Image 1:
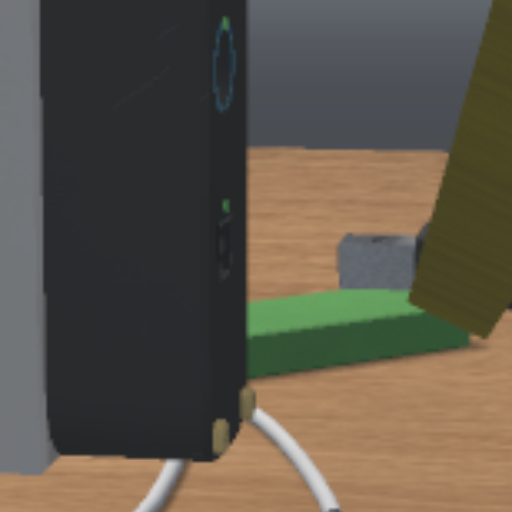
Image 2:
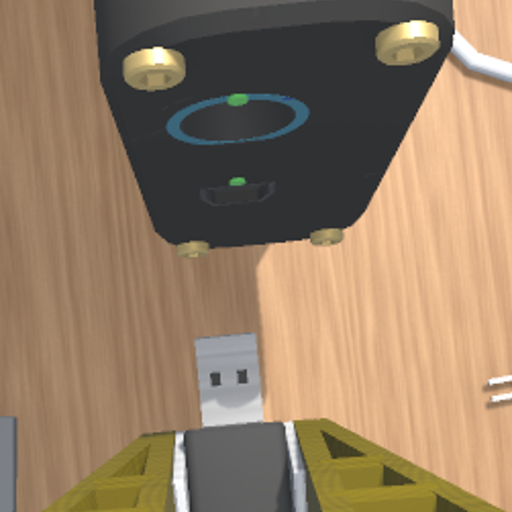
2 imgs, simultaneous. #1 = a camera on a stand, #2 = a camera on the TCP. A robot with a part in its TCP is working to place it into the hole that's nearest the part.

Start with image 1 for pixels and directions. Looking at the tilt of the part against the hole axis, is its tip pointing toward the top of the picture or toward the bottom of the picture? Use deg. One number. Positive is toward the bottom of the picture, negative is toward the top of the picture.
0
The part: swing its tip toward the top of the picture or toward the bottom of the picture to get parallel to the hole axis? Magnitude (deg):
0°
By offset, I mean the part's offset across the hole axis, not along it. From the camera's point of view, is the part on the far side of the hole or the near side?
The near side
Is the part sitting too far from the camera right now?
No
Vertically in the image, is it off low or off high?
Low
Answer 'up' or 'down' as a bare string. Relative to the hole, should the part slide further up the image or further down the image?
up
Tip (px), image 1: (341, 261)
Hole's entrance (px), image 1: (224, 248)
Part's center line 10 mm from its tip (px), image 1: (406, 263)
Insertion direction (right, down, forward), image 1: [-0.98, -0.04, 0.21]
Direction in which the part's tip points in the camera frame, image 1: [-0.98, -0.03, 0.20]
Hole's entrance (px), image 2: (237, 194)
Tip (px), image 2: (225, 338)
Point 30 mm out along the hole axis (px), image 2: (256, 417)
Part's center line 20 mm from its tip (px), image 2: (239, 485)
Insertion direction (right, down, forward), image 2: [-0.08, -1.00, 0.01]
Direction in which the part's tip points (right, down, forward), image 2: [-0.09, -1.00, 0.01]
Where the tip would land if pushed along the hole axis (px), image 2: (213, 198)
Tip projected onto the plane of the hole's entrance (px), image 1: (220, 257)
